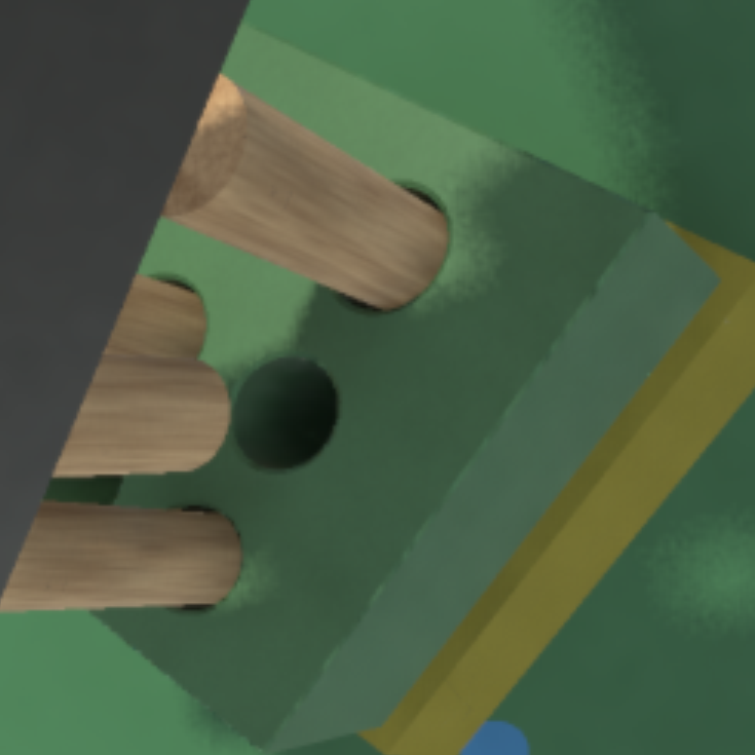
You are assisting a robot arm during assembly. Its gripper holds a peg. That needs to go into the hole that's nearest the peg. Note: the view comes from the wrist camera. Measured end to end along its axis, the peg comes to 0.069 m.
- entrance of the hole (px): [281, 412]
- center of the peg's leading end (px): [183, 415]
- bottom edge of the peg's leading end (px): [172, 470]
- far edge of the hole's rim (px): [232, 403]
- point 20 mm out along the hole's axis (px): [189, 392]
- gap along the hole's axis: 20.9 mm
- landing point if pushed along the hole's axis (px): [280, 433]
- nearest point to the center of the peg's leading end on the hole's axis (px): [184, 391]
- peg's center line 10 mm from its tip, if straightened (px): [127, 404]
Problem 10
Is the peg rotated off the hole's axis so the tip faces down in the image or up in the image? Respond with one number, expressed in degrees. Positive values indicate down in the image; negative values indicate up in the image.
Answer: -6
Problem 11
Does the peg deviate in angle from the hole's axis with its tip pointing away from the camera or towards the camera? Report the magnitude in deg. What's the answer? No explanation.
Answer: towards, 8°
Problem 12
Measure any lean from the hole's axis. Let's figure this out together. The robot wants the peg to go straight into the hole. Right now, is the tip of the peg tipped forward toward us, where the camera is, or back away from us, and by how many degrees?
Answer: Forward toward us, 8 degrees.
